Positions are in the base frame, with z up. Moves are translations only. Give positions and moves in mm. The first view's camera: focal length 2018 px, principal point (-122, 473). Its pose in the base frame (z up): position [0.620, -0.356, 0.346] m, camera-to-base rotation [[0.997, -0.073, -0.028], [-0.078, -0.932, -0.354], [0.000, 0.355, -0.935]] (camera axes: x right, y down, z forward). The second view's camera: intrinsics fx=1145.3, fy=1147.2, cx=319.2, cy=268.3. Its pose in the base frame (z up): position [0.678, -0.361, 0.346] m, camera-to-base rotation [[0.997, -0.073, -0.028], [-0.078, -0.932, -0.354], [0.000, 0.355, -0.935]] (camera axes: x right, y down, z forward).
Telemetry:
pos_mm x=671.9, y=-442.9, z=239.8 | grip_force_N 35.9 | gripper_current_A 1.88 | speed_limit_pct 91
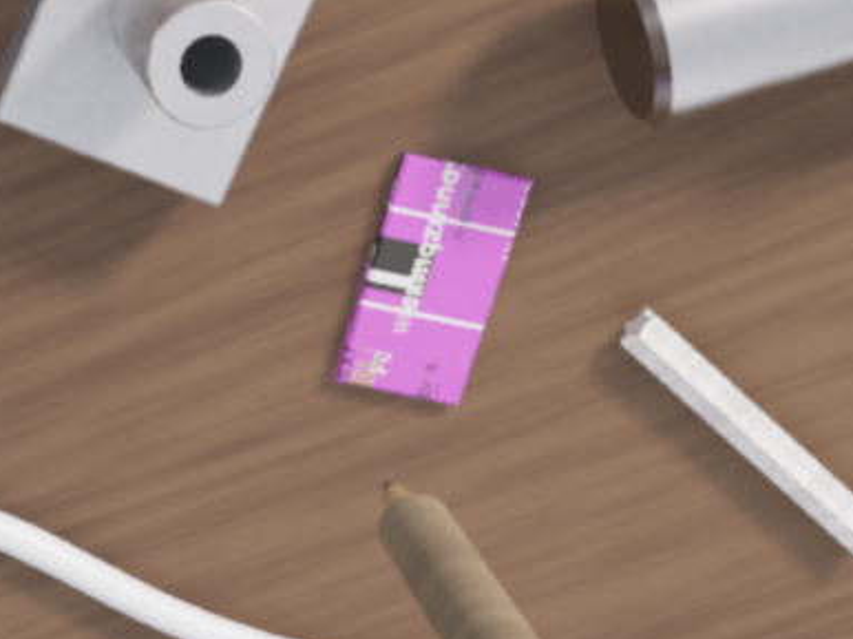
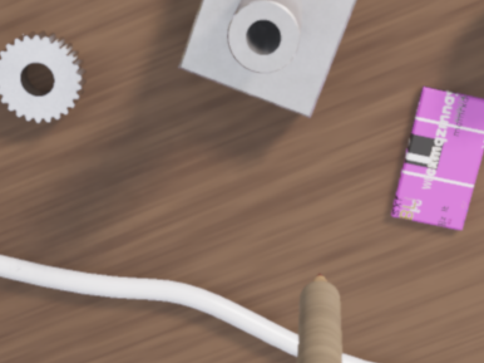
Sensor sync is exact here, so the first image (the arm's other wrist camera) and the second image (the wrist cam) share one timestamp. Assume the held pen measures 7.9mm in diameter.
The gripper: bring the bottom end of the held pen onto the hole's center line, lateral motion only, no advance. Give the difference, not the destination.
x=-10.5, y=39.4, z=0.0

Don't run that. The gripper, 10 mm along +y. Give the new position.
x=671.9, y=-432.9, z=239.8
